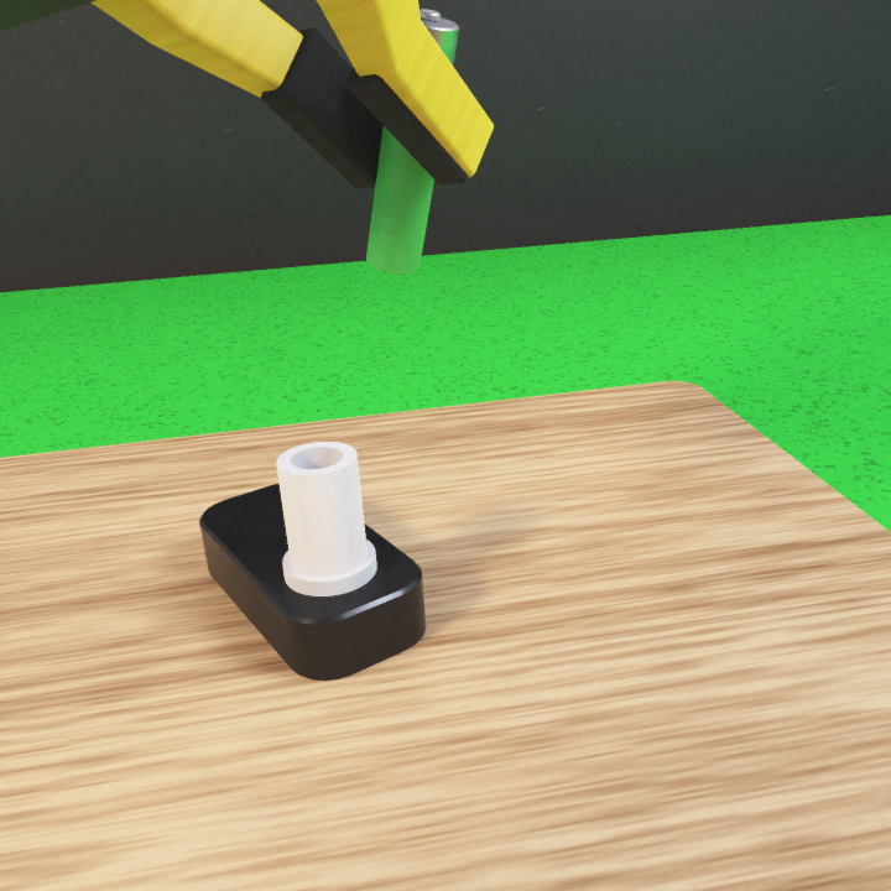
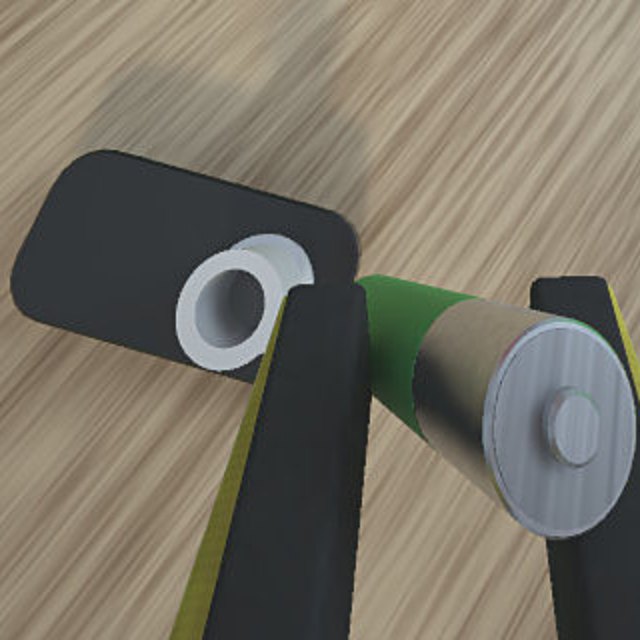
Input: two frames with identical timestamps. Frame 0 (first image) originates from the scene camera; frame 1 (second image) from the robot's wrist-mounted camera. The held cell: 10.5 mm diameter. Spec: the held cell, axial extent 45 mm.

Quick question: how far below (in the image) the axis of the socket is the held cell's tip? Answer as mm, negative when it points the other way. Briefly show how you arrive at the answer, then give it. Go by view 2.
Tip at (372, 325), socket at (230, 307)
Gap along the axis ≈ 47.7 mm
Pushed straight in, it lands at (381, 286)
Its miss has a component of 20.0 px toward the top of the picture
Scale that way ≈ 6.34 px/mm
Offset = 20.0 / 6.34 = 3.2 mm
Answer: -3.2

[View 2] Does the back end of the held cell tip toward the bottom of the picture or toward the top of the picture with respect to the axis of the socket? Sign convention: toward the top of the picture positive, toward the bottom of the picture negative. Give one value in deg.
0

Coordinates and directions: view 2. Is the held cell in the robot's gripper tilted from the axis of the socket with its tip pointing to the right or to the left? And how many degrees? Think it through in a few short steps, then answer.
Tip at (372, 325)
30 mm back along its center line: (472, 375)
If it were straight, that would be at (358, 386)
The difference has a component of 114.3 px to the right
At about 13.09 px/mm, that's 114.3 / 13.09 = 8.7 mm
Its back end leans asin(8.7 / 30) = 17° that way, so its tip points to the left
Answer: left, 17 deg
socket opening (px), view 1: (316, 457)
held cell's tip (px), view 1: (392, 263)
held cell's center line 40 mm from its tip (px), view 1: (425, 45)
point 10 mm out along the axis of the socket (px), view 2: (215, 315)
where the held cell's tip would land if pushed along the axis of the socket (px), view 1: (410, 483)

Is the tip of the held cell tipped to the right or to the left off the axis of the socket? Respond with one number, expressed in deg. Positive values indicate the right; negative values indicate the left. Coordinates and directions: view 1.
-11

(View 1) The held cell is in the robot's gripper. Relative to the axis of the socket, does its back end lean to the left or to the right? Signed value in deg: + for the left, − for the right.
-11
